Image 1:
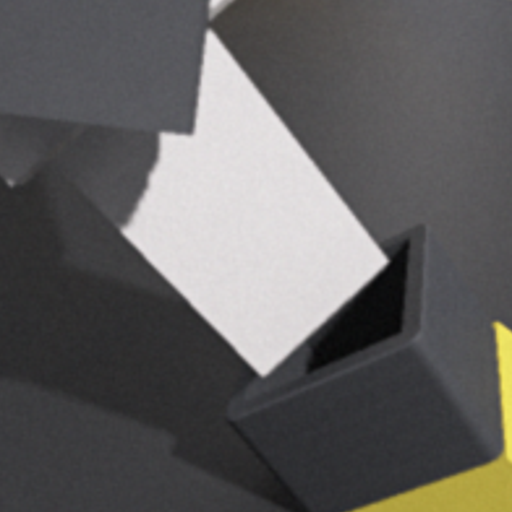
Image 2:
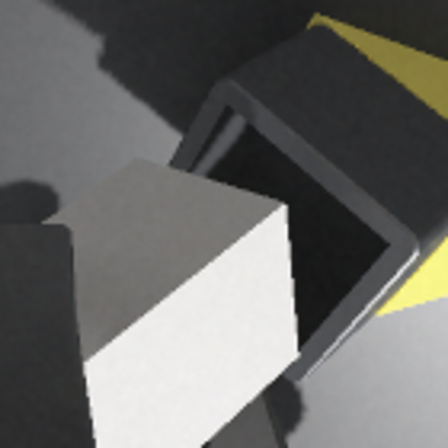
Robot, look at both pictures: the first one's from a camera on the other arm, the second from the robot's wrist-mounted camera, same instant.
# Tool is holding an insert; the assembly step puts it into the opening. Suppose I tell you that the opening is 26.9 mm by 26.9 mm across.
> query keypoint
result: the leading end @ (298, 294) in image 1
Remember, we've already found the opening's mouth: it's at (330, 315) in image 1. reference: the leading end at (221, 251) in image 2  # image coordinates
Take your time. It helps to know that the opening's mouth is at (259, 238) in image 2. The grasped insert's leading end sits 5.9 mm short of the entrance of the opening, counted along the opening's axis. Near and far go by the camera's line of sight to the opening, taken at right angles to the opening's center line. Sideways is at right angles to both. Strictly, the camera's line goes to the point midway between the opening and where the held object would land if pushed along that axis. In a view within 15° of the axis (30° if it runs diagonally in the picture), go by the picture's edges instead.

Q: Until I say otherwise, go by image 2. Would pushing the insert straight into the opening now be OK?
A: Not yet. Swing the insert's tail end 8° to the near side, pivoting on its leading end. Twist it 32° clockwise, as seen from its tail end. Shift the insert 2 mm toward the bottom of the picture and 1 mm to the near side. Then guide it straight in.

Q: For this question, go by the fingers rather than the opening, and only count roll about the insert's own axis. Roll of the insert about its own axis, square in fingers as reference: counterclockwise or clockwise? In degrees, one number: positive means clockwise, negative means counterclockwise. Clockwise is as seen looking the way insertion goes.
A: -9

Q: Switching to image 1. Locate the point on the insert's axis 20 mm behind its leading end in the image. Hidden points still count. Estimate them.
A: (216, 200)

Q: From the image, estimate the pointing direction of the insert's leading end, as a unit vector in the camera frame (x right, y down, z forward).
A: [0.57, 0.66, 0.50]

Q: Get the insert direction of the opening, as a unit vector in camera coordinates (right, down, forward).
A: [0.55, 0.74, 0.39]

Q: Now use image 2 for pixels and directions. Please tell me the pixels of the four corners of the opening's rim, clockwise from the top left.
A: (226, 103), (390, 244), (289, 362), (151, 234)

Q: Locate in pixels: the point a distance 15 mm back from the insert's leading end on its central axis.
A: (145, 312)

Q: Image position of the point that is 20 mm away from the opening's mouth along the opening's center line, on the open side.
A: (168, 307)

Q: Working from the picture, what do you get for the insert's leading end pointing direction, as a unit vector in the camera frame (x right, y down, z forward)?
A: [0.72, -0.50, 0.48]

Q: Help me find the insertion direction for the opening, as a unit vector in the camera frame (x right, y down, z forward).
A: [0.68, -0.43, 0.59]

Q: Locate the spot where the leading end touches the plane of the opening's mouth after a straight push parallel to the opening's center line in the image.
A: (246, 233)

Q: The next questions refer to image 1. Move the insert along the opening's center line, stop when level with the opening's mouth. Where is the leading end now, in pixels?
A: (319, 323)
